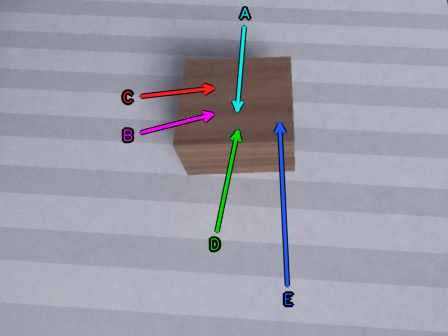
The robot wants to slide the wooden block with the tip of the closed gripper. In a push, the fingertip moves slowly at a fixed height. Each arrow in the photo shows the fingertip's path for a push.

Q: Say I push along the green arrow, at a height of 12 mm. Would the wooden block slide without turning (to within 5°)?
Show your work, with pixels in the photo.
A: The push goes from [217, 231] to [237, 131].
In the photo, it goes mostly up.
The center of mass is at [239, 115].
The push's line passes through the center of mass.
Pushing up, through the center of mass, slides it with almost no turn.
Answer: Yes
